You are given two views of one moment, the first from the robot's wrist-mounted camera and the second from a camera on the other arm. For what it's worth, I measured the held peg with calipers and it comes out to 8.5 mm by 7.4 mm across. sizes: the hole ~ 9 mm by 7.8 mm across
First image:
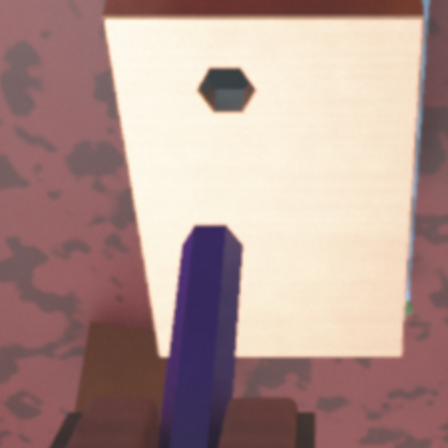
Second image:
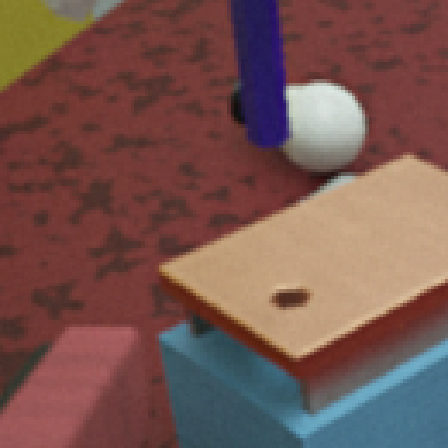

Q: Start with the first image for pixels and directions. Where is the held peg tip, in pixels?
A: [212, 245]
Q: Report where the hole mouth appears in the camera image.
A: [226, 90]
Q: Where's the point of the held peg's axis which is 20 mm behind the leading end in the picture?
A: [202, 352]
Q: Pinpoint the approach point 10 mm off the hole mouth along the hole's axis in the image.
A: [222, 130]
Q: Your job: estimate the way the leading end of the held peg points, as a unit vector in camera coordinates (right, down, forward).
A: [0.00, -0.79, 0.61]
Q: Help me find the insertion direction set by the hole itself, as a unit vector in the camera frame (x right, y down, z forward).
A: [0.00, -0.79, 0.61]
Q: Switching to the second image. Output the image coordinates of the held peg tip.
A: [269, 138]
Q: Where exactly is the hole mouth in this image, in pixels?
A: [290, 297]
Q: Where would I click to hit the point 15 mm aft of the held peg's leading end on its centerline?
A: [260, 62]
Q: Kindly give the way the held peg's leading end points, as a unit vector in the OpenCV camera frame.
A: [0.01, 0.79, 0.61]
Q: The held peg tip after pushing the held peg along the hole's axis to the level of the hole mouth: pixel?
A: [289, 297]
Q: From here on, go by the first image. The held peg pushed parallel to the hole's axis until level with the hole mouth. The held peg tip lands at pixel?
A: [227, 89]
